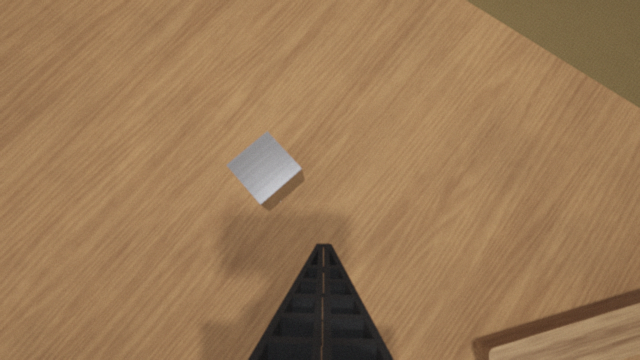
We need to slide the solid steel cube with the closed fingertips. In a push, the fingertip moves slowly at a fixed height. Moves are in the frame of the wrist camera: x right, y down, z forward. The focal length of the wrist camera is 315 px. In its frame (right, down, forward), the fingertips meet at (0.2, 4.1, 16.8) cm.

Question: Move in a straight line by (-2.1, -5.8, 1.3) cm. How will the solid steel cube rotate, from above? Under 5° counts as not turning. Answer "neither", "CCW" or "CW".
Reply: CCW
